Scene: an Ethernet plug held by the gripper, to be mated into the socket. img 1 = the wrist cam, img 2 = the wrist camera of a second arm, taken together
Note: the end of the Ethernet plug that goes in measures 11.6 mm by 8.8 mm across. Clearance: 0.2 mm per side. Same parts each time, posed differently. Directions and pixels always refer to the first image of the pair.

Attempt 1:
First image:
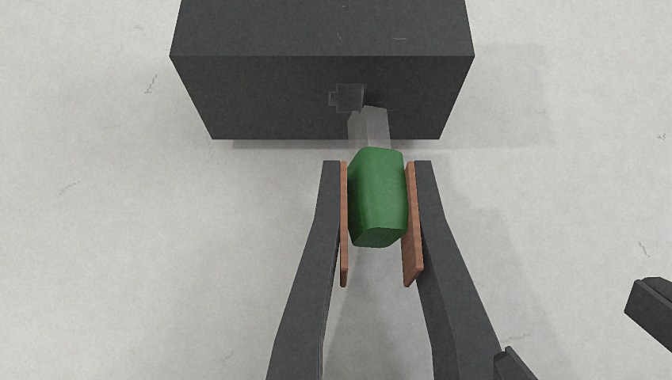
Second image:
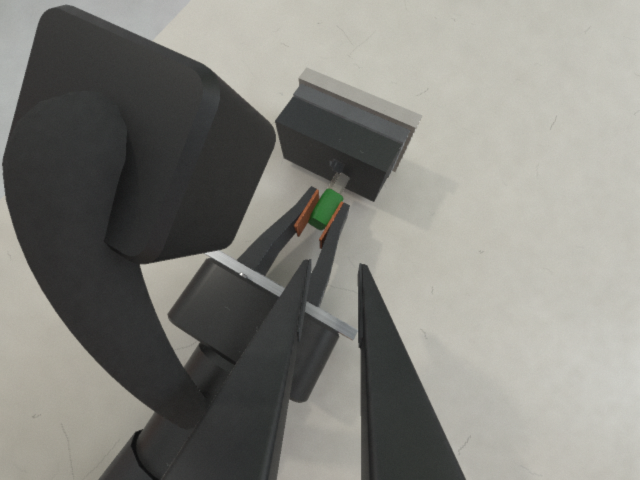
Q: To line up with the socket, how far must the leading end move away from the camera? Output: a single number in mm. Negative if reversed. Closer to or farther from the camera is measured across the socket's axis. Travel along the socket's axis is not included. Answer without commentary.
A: -6
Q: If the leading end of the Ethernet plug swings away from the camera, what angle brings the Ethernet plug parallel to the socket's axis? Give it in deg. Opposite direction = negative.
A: -1
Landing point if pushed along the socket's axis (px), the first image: [367, 110]
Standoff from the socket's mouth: 3 mm

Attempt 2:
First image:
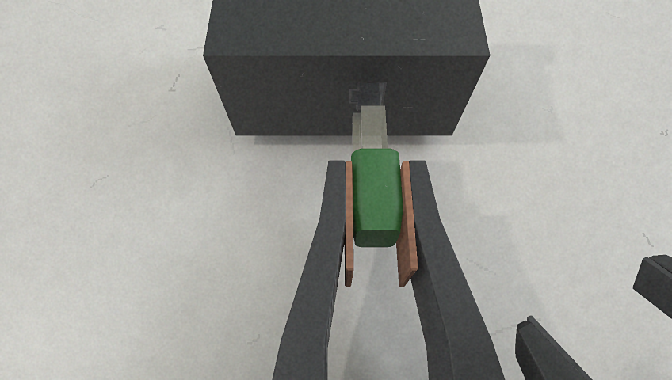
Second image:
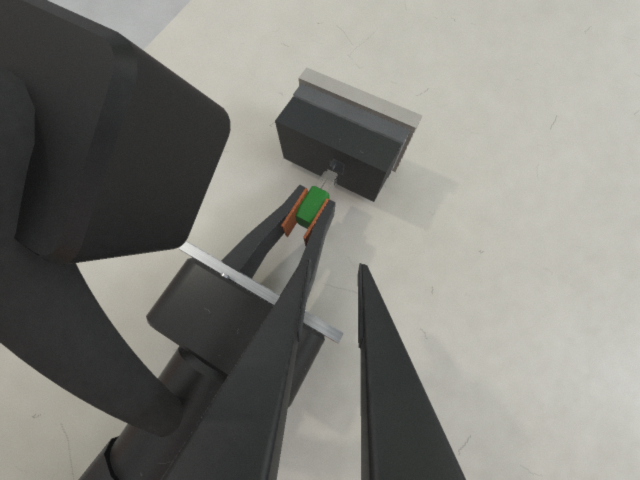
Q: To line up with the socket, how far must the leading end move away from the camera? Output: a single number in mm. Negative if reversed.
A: 0
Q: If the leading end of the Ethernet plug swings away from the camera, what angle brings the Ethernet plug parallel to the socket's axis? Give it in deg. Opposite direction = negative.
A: 0
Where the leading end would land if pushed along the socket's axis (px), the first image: [370, 96]
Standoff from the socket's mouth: 7 mm
